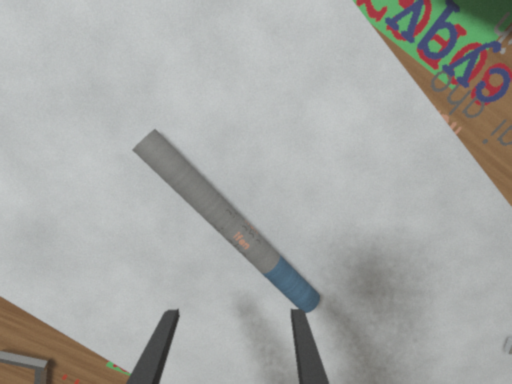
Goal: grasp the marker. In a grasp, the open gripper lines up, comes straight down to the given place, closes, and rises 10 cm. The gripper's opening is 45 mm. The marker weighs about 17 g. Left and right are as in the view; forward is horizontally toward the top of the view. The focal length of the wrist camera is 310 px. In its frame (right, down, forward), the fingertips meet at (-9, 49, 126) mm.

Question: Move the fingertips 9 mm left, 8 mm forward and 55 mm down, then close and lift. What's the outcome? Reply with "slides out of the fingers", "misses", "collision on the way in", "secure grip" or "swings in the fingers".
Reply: slides out of the fingers

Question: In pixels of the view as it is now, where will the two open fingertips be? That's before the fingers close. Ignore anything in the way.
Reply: (185, 228) and (265, 227)

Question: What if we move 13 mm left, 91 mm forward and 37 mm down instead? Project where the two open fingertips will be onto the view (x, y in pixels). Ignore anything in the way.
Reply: (147, 68) and (259, 67)

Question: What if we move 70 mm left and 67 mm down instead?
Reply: (89, 229) and (163, 228)

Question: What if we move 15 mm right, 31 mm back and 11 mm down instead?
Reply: (222, 345) and (316, 345)

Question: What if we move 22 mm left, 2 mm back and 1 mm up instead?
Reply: (123, 317) and (234, 317)

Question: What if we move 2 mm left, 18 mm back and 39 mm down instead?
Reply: (196, 283) and (278, 282)

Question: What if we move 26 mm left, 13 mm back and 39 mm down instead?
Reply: (150, 276) and (234, 276)

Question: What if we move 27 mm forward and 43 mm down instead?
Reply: (194, 207) and (284, 206)
